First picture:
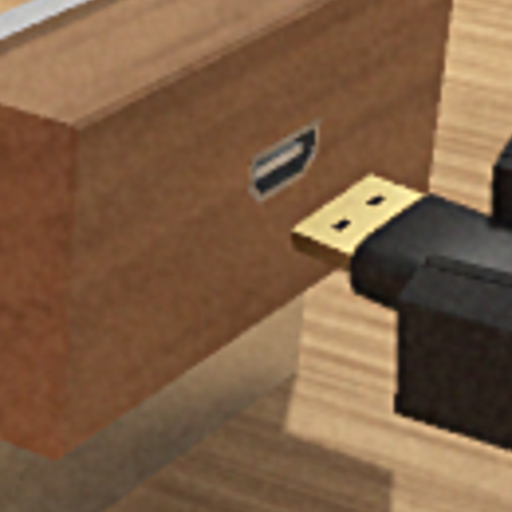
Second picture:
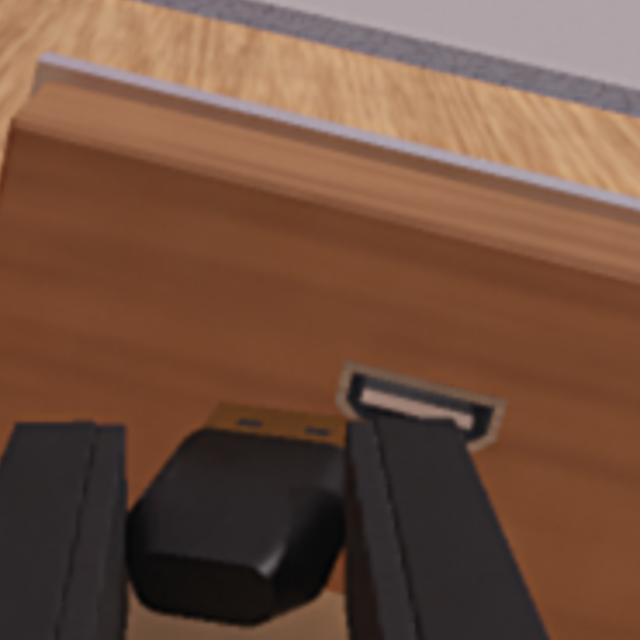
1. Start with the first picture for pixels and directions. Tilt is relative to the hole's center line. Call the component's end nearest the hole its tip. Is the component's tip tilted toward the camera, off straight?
No.

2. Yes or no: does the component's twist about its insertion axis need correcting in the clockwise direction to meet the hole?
Yes

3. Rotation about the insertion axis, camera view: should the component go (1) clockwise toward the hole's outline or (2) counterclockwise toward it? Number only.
1

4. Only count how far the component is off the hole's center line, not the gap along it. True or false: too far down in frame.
True

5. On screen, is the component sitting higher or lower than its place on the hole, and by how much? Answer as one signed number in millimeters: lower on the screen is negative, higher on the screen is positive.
-5 mm

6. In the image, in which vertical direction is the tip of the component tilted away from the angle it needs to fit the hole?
Up

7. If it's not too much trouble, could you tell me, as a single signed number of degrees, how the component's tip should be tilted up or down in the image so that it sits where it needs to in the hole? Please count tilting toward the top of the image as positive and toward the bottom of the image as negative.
-5°

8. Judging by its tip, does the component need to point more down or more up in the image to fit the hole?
down

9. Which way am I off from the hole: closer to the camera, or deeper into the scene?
Closer to the camera.

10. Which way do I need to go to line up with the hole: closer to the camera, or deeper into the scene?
Deeper into the scene.

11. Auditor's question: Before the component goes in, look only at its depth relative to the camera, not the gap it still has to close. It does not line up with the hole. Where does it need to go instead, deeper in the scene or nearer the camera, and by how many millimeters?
Deeper in the scene, 11 mm
